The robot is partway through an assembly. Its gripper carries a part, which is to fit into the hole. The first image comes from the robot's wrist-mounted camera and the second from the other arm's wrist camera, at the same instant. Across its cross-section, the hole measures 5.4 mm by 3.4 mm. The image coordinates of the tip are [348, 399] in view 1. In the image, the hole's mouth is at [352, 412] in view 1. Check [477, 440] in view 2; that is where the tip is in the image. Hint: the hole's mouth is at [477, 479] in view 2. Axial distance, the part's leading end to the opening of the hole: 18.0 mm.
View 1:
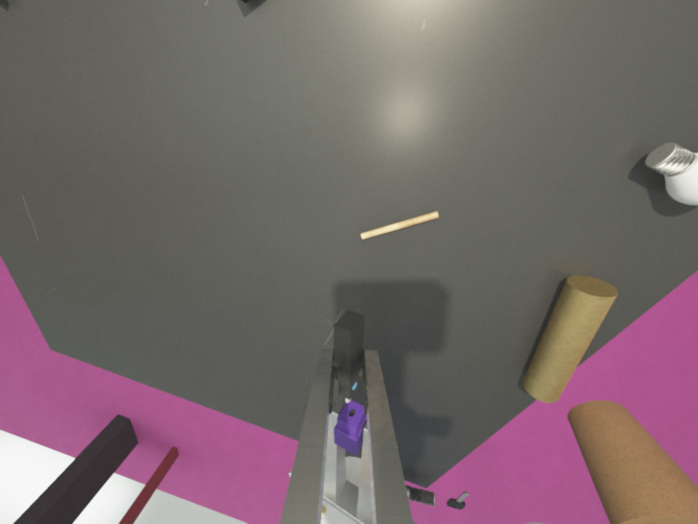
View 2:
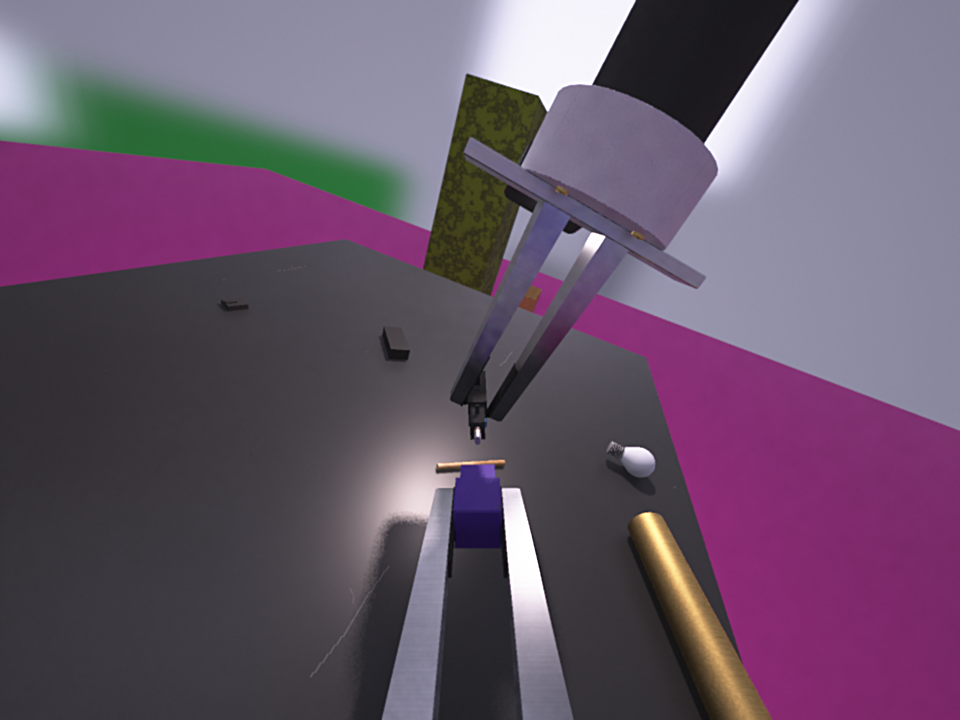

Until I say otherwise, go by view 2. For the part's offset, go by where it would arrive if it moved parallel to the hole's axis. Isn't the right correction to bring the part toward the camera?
No
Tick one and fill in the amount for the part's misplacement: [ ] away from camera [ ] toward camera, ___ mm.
Toward camera, 5.2 mm
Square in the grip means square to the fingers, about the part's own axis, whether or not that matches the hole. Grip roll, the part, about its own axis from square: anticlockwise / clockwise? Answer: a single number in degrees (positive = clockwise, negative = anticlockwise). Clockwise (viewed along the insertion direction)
28.4
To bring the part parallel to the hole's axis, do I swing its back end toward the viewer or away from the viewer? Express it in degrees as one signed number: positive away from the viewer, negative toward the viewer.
0.0
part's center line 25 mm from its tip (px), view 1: [348, 367]
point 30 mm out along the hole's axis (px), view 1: [352, 377]
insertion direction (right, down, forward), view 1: [-0.01, 0.90, 0.43]
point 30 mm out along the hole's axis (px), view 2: [477, 434]
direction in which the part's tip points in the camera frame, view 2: [0.00, 0.41, -0.91]
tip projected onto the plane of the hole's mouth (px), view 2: [477, 469]
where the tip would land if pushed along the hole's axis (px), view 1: [348, 420]
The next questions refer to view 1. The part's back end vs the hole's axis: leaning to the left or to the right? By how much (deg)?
0.0°
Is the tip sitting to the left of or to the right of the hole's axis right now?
left
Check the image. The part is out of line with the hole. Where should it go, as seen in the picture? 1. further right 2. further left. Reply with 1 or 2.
1
